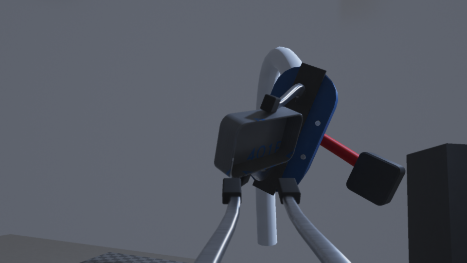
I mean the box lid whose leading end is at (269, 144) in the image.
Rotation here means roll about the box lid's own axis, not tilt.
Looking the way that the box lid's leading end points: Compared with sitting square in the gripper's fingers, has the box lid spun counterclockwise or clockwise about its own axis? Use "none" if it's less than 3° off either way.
clockwise
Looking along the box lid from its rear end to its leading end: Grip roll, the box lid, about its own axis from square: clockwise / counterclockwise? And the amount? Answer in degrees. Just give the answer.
14.4° clockwise
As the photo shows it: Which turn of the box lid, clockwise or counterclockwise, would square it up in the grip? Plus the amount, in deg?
14.4° clockwise
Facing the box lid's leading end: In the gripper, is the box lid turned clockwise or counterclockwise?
counterclockwise
